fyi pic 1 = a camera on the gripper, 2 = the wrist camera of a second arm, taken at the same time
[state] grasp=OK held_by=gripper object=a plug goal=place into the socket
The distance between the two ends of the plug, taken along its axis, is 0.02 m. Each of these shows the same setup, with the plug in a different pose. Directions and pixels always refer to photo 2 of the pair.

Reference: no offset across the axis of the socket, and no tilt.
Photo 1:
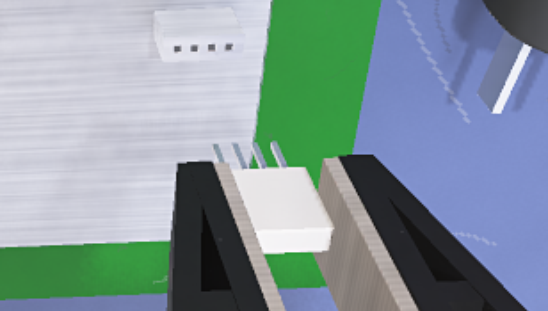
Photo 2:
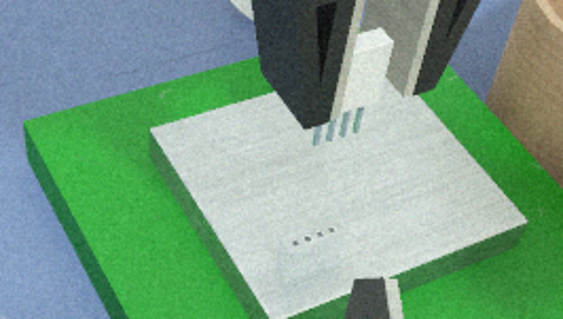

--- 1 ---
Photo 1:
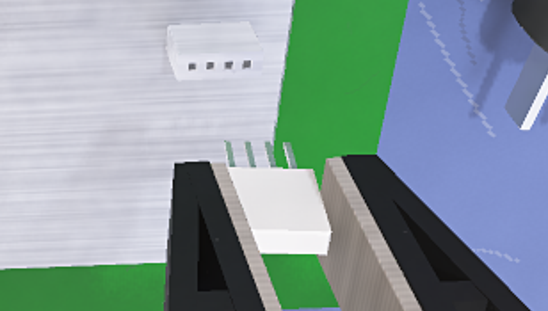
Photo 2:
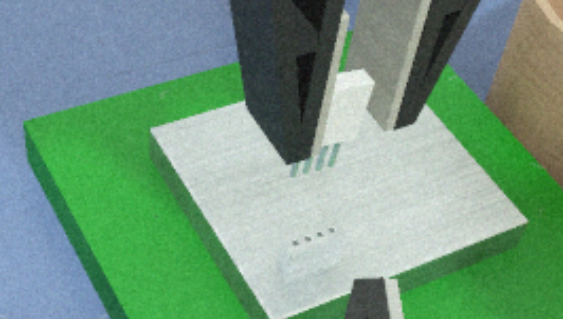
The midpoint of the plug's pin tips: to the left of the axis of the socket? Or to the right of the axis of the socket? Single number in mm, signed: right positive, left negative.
-2.7

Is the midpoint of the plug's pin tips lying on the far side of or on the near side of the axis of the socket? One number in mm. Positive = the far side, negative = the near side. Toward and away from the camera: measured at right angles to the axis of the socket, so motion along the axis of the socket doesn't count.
0.8

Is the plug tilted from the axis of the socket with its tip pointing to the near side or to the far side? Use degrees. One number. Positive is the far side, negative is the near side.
-4

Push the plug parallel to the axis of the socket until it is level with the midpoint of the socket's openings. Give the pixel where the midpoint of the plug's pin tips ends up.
(300, 229)

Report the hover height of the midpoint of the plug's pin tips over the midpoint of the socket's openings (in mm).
15.6 mm
